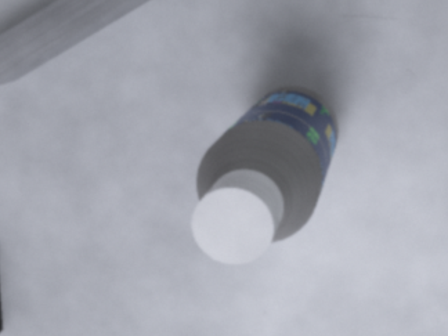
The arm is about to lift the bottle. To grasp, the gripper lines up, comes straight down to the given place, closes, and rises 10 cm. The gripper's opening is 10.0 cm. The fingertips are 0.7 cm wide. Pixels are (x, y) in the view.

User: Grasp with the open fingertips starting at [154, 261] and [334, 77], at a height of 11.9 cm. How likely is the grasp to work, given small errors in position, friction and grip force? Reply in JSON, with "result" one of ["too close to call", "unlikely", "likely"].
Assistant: {"result": "too close to call"}
